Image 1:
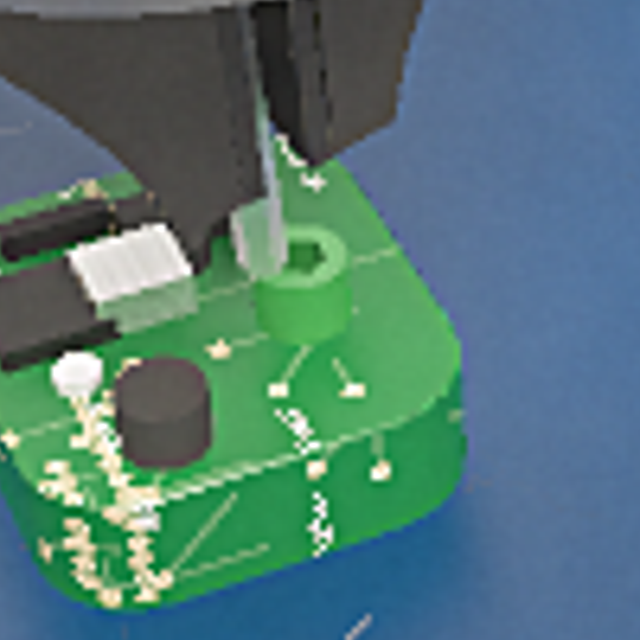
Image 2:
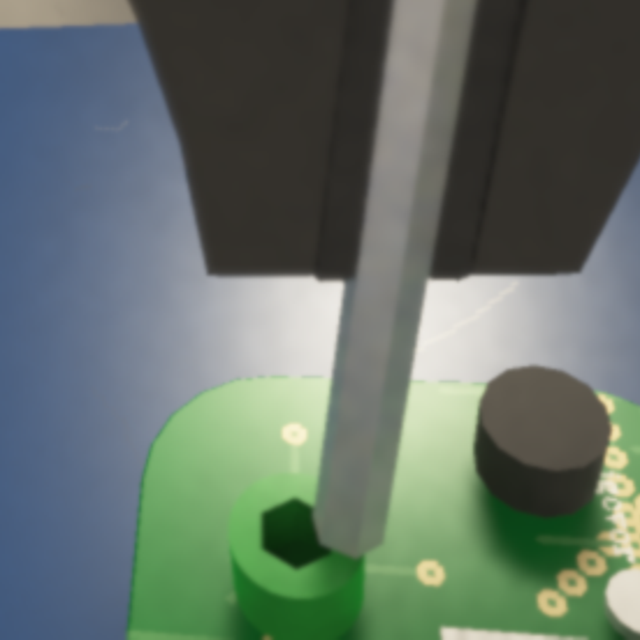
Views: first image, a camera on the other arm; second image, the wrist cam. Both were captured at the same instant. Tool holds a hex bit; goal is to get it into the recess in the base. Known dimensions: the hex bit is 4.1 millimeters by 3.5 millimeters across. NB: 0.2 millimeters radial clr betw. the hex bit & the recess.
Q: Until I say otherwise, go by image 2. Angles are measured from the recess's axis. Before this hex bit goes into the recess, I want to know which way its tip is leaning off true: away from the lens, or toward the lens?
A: Toward the lens
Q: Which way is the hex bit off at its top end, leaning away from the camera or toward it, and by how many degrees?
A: Away from the camera, 14°
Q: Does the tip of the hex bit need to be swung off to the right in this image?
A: Yes.
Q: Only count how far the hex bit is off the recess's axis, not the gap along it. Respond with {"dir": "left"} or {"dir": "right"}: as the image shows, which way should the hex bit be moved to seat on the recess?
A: {"dir": "left"}
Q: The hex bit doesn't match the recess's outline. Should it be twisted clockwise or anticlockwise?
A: clockwise
